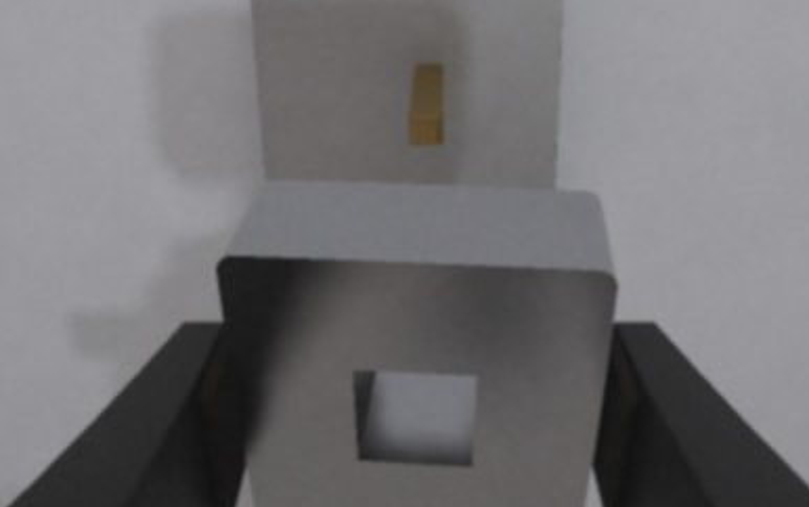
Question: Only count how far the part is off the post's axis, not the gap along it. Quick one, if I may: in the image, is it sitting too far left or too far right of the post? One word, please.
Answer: right
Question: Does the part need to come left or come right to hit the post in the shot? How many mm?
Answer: Left, 1.7 mm
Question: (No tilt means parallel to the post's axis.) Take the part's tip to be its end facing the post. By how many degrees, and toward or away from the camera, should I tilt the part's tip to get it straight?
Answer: 4 degrees, away from the camera.
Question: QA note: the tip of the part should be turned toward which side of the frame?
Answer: Left
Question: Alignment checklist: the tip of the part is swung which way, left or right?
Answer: right
